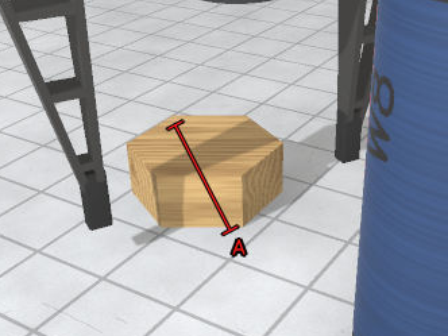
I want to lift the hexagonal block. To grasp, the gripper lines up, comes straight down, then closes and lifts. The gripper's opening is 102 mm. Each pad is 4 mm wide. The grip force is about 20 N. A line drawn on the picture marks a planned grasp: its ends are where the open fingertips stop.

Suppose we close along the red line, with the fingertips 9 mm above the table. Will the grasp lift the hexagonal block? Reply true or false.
true
